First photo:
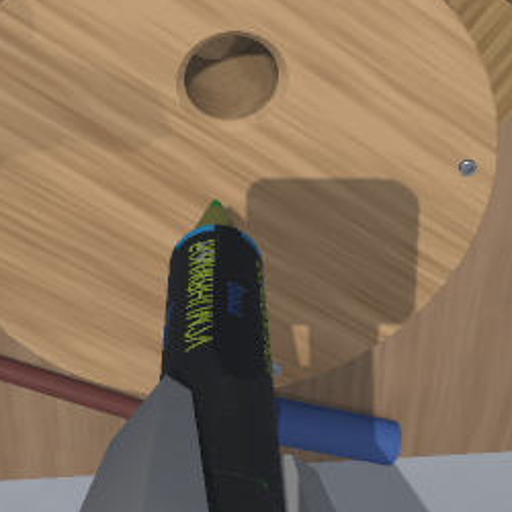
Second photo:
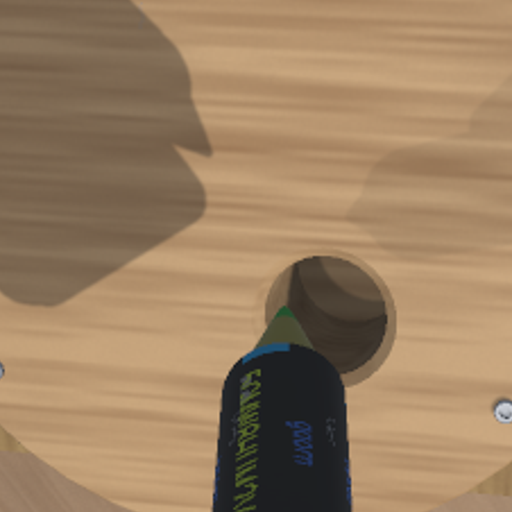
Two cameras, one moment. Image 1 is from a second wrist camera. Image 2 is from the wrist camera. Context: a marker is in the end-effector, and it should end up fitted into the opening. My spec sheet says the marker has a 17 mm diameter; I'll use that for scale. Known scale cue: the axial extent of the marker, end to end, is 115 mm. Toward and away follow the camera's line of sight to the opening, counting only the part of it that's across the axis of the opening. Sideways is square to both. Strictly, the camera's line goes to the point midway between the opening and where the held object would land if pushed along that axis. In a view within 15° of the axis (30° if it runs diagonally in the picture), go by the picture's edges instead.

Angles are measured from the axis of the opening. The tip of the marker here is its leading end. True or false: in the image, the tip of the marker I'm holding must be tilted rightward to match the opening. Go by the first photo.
False
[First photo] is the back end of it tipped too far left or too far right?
left
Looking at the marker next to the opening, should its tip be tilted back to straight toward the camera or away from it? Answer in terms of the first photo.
Its tip should be tilted back toward the camera.
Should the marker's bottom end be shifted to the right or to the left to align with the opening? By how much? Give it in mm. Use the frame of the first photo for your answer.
8.8 mm right
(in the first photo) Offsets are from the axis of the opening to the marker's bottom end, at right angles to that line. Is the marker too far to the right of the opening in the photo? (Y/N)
N
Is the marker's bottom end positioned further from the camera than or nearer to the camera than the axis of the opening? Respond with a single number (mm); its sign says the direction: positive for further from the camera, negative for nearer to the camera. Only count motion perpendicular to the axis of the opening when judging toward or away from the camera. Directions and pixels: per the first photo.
8.6
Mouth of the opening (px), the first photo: (232, 82)
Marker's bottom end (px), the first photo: (215, 203)
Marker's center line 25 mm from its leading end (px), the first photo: (216, 255)
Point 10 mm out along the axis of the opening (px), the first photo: (237, 103)
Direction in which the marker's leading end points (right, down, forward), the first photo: [0.00, -0.35, 0.94]
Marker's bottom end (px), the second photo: (284, 311)
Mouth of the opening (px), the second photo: (323, 320)
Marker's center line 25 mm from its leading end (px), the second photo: (283, 384)
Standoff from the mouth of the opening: 33.8 mm
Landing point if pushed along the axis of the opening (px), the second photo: (323, 250)
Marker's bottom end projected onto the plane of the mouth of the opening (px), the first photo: (201, 122)
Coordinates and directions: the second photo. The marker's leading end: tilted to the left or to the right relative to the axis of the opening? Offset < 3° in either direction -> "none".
Left
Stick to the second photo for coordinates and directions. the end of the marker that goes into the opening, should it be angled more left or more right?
right
